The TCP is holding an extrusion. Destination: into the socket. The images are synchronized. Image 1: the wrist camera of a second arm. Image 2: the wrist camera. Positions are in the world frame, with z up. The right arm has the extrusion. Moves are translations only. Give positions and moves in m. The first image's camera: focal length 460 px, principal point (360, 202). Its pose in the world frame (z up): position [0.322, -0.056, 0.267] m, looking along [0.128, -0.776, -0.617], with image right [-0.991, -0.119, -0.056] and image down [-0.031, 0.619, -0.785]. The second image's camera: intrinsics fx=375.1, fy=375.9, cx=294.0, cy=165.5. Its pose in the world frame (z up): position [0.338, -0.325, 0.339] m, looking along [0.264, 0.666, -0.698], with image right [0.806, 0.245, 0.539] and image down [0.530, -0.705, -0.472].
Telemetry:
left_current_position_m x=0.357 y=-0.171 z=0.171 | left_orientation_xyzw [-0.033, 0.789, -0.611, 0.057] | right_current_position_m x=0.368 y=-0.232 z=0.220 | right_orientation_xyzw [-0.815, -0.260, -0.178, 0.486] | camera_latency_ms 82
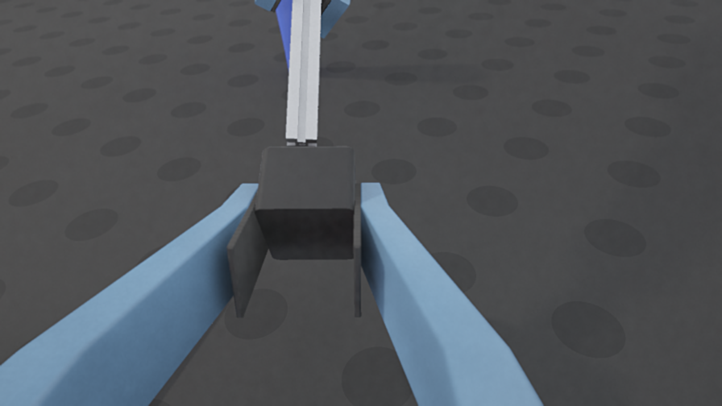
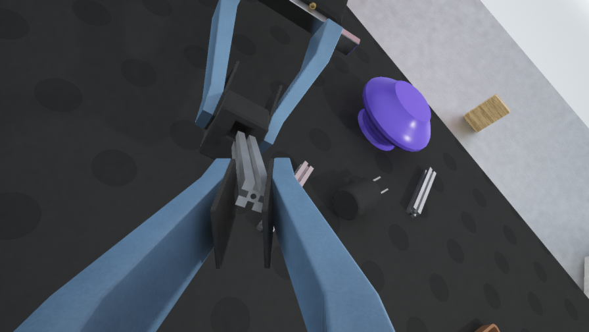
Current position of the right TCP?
x=0.368 y=-0.232 z=0.220
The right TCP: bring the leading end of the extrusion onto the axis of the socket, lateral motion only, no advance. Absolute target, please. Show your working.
Now at x=0.368 y=-0.232 z=0.220
Move by x=-0.003 y=0.000 z=0.000
x: 0.368 - 0.003 = 0.365
y: -0.232 + 0.000 = -0.232
z: 0.220 + 0.000 = 0.220
=> x=0.365 y=-0.232 z=0.220
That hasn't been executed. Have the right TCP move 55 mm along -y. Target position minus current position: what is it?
x=0.000 y=-0.055 z=0.000
